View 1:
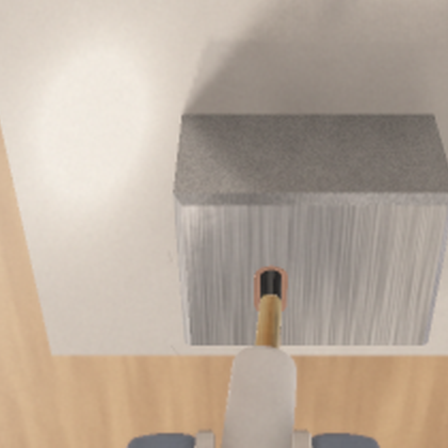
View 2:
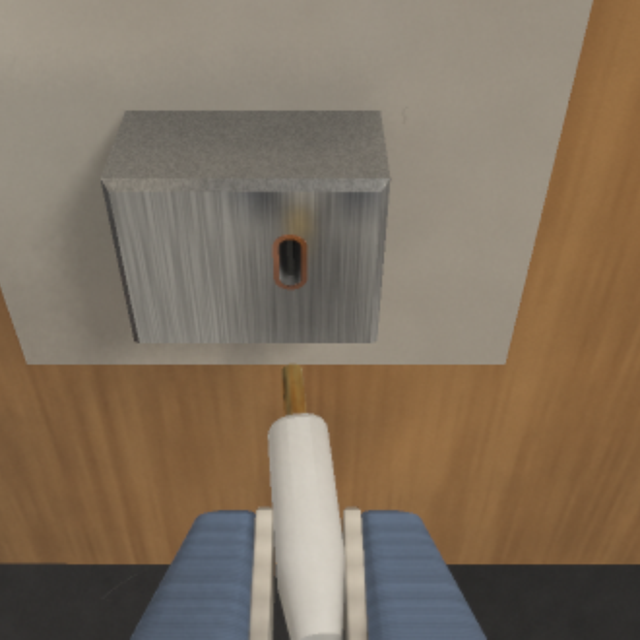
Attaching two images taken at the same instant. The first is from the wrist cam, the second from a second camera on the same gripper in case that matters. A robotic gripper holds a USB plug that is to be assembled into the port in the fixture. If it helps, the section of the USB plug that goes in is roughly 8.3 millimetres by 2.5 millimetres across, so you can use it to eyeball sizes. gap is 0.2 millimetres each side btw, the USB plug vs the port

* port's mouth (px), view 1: [270, 290]
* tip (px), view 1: [270, 316]
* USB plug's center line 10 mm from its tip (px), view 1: [262, 403]
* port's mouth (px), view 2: [290, 262]
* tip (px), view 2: [292, 382]
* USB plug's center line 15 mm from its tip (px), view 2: [304, 512]
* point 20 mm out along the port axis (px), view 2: [286, 410]
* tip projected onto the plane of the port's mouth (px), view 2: [293, 313]
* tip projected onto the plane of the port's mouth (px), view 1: [269, 241]

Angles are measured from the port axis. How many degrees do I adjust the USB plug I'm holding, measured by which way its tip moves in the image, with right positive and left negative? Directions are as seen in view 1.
-6°

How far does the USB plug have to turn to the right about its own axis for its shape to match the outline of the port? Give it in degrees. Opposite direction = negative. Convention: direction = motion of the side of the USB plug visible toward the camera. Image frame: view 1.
0

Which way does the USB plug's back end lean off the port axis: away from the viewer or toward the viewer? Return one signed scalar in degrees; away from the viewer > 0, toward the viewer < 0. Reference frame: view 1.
-2

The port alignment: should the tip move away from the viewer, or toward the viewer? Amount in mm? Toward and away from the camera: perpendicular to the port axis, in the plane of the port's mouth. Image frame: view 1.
10 mm away

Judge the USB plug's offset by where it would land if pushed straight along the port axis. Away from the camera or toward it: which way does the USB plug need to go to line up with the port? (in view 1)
away
